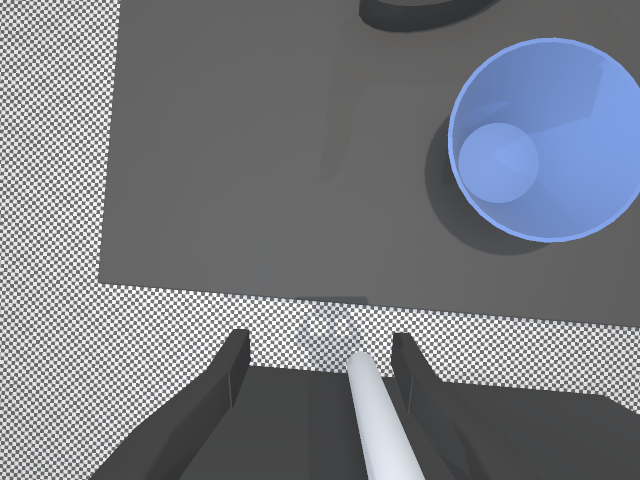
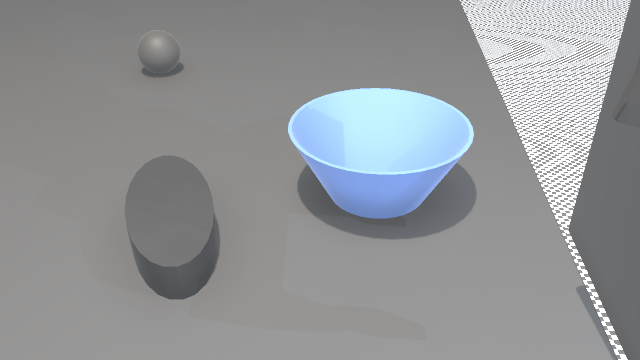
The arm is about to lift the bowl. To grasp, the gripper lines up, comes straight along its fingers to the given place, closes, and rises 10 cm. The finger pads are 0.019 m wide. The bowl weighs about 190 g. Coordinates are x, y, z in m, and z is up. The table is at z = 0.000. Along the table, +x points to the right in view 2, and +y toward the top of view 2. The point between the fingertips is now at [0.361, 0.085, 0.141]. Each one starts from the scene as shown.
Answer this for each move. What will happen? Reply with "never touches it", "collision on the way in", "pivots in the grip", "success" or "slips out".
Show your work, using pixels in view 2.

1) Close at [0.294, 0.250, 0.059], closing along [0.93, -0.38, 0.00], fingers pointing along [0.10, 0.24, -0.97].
Open fingertips: [418, 134] and [505, 150]
Their height above the table: 0.059 m
Way in: clear.
The fingers overlap it by 0.013 m from their tips.
Width at the pads: 0.011 m
Once gripped, the pads press on it about 20° from head-on.
Weight: about 190 g
Center of mass: [377, 163]
That's more twist than the pads can resist.
Answer: pivots in the grip

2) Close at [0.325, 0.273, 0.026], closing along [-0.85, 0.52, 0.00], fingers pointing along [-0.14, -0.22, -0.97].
Open fingertips: [446, 150] and [525, 171]
Their height above the table: 0.026 m
Way in: a finger hits the bowl at [447, 104].
Answer: collision on the way in
